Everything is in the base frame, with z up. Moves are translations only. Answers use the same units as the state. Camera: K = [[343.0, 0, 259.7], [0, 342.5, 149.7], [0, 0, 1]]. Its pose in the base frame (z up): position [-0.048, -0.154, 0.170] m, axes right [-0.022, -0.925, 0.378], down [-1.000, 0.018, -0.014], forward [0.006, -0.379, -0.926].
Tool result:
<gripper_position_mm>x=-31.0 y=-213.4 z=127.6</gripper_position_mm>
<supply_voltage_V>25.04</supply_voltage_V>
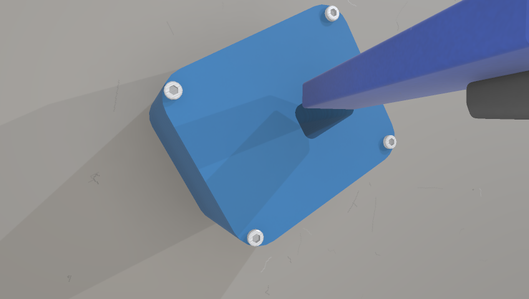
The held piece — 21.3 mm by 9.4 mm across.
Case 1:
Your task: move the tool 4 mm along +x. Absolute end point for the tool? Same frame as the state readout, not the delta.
x=-27.0 y=-213.4 z=127.6
